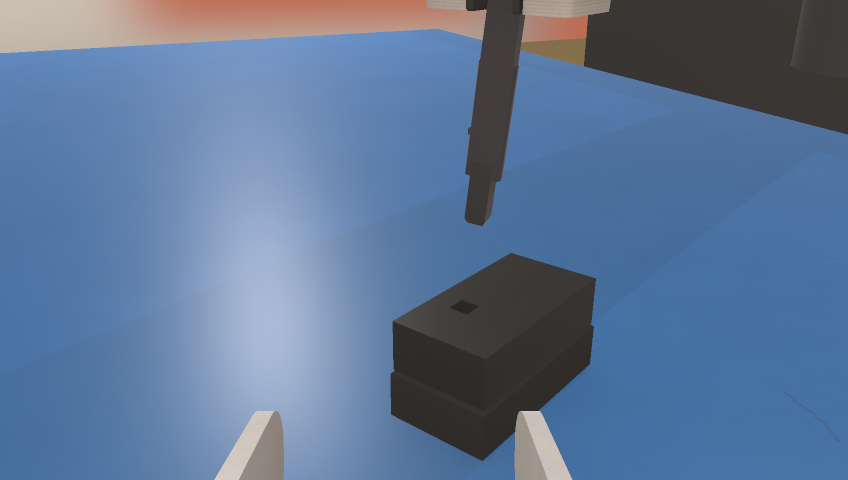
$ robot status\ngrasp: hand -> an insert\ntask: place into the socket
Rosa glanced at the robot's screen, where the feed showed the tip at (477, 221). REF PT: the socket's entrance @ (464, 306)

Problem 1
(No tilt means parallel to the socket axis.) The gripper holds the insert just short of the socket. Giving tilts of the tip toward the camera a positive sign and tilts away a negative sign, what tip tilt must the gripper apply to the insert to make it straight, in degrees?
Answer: +5°

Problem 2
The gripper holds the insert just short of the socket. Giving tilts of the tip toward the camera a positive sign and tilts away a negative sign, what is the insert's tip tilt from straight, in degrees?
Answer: -5°

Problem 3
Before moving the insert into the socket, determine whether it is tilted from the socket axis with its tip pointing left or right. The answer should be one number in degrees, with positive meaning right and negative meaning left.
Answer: -5

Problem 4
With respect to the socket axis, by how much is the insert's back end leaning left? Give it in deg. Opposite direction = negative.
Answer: -5

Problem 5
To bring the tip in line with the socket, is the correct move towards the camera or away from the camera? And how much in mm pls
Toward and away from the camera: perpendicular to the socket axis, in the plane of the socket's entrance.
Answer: Towards, 0.7 mm

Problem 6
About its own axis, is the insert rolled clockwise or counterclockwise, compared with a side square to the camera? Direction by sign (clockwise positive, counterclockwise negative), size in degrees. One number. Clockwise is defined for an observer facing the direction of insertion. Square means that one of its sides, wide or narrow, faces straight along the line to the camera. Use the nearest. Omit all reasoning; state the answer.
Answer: 16

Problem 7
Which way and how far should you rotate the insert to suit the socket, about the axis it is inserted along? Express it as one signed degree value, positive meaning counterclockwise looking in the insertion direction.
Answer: -16°

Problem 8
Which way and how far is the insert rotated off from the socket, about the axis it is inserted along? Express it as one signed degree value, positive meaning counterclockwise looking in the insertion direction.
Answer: +16°
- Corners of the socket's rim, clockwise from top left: (449, 307), (462, 299), (479, 306), (466, 314)
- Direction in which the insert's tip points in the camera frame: [-0.08, 0.88, 0.47]
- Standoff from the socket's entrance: 19.7 mm
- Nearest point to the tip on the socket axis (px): (466, 222)
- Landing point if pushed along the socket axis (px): (474, 305)
